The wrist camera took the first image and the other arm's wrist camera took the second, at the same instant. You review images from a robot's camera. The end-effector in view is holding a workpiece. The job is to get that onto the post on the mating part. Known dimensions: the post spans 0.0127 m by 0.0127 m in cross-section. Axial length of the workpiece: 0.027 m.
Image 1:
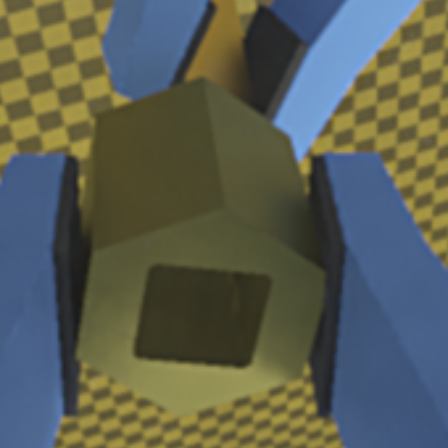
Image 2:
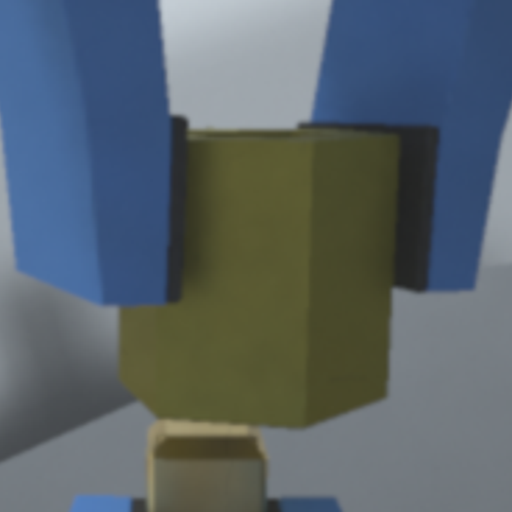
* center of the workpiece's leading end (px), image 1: x=183, y=171
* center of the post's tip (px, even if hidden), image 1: x=206, y=174
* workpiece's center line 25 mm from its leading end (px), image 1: x=199, y=306
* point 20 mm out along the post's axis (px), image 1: x=218, y=278
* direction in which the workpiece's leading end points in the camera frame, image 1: [-0.02, -0.43, 0.90]
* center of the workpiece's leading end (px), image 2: x=249, y=390
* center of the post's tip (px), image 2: x=205, y=424
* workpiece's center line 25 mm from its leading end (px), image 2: x=253, y=151
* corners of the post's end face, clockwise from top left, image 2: x=158, y=411, x=250, y=412, x=257, y=438, x=156, y=437
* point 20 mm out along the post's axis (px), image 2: x=207, y=239
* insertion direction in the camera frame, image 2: [0.00, 0.99, 0.17]
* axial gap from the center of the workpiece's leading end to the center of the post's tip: 4 mm
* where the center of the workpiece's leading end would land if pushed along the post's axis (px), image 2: x=249, y=429
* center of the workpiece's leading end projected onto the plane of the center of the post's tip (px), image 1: x=182, y=151

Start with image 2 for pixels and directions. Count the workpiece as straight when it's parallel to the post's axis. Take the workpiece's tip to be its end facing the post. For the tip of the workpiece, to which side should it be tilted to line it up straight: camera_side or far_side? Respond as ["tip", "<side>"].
["tip", "camera_side"]

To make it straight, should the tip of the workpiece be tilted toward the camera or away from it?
The tip should be tilted 2° toward the camera.

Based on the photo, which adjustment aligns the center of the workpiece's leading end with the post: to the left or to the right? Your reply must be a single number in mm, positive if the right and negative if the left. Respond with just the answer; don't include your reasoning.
-5

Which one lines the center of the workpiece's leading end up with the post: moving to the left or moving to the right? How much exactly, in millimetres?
left, 5 mm

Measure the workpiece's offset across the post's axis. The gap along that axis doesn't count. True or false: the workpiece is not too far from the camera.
True

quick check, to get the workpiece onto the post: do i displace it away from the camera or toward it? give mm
away from the camera, 2 mm

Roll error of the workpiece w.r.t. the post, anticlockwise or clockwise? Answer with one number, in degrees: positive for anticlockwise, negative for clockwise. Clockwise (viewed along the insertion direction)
17

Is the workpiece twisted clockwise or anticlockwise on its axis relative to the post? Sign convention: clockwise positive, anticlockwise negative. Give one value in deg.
-17

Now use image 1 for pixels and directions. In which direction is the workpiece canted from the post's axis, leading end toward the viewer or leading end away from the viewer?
away

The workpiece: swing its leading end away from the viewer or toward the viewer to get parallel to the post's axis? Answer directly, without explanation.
toward
